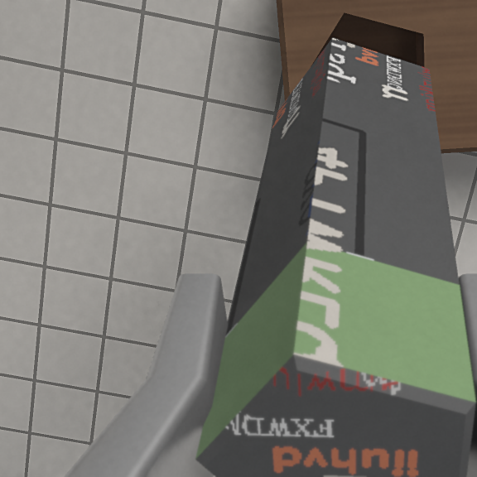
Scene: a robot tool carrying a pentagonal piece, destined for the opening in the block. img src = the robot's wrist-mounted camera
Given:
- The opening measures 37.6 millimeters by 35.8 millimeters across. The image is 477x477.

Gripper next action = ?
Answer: Tilt the pentagonal piece's tail end 2.1° to the right and 13.4° toward the top of the picture, pivoting on its tip. Turn it 3.6° anticlockwise, as seen from its tail end. Shift the pentagonal piece 3.9 mm to the right. Then push it straight in.
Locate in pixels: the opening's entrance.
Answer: [369, 78]
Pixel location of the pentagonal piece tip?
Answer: [359, 112]
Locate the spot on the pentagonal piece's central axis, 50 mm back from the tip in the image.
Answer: [354, 228]
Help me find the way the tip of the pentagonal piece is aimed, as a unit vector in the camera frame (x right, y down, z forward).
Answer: [0.04, -0.56, 0.83]
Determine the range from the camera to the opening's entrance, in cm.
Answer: 24.3 cm
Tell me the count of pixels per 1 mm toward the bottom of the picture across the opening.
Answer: 3.5
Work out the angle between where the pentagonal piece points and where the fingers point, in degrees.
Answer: 11.3°
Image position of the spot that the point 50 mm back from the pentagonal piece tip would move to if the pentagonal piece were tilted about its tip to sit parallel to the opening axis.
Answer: [365, 170]
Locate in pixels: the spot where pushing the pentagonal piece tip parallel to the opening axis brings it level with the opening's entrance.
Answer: [355, 79]
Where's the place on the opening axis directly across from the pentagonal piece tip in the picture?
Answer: [375, 111]
